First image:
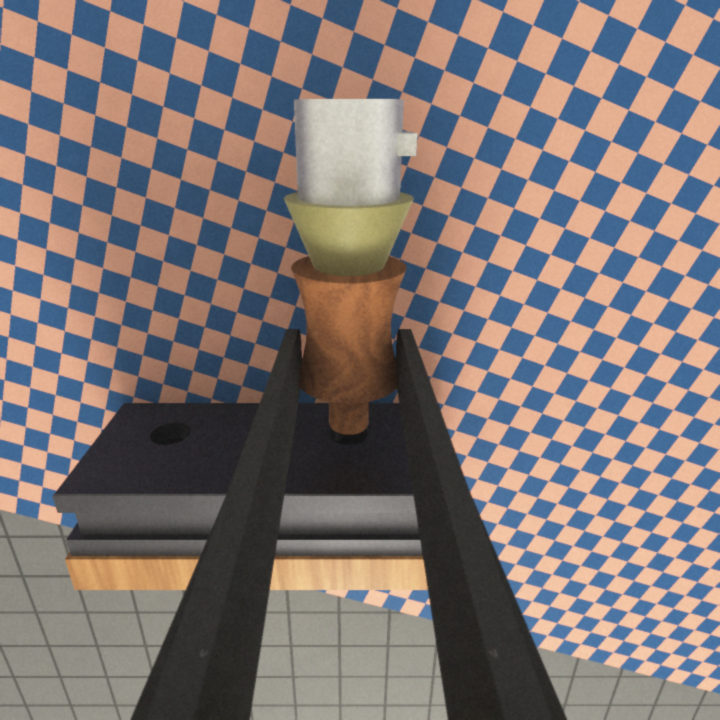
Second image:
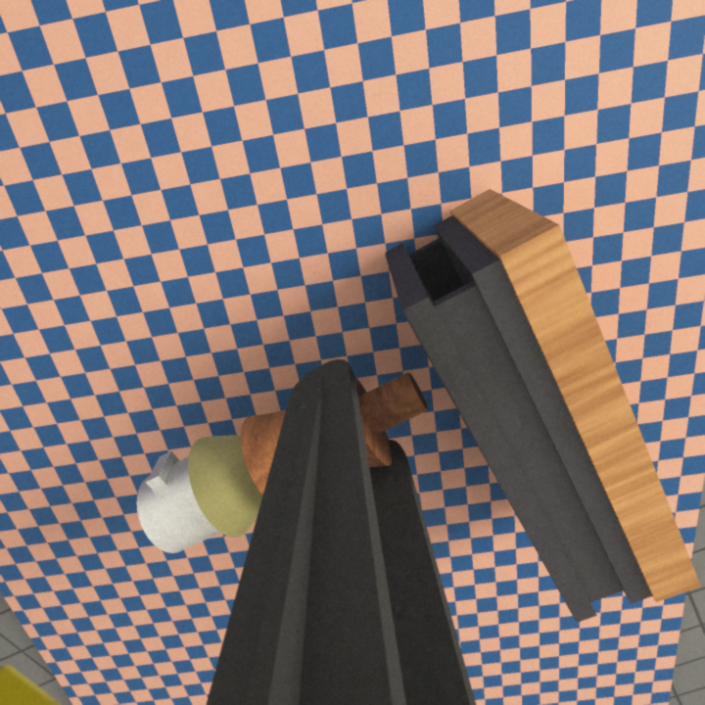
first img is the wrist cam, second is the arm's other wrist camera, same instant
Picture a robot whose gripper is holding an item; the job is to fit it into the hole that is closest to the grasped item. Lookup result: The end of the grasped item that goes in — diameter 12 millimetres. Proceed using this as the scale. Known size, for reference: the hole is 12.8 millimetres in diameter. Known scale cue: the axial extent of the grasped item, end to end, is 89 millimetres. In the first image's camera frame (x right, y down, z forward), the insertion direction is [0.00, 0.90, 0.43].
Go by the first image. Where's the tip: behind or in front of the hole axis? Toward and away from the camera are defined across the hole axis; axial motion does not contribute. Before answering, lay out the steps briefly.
The first image: tip at (348, 424), hole at (348, 433)
The second image: tip at (418, 390), hole at (441, 365)
Let g be the gap along the axis, d the offset away from the first image's camera, and s the offset to the right in the first image
s ≈ 0.0 mm
In the first image it looks 2.8 mm out along the axis: 0.83 g + 0.56 d = 2.8
In the second image it looks 9.0 mm out along the axis: 1.0 g - 0.05 d + 0.03 s = 9.0
Solving: g = 8.6 mm, d = -7.8 mm
So: in front
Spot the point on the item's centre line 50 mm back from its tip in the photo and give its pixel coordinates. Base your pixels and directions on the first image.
(348, 264)
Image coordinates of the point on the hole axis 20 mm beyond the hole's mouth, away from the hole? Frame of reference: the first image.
(348, 379)
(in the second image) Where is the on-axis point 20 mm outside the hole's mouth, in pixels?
(380, 394)
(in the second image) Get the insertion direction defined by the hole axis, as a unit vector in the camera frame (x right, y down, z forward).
[0.87, -0.45, -0.21]
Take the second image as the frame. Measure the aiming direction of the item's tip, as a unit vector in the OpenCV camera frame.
[0.87, -0.45, -0.21]
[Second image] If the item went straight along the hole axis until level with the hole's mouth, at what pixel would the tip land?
(446, 377)
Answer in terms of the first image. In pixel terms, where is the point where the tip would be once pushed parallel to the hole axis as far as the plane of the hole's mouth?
(348, 447)
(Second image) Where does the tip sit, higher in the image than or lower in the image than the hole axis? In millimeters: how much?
lower, 3.8 mm
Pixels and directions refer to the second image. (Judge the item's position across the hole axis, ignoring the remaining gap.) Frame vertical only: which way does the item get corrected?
Toward the top
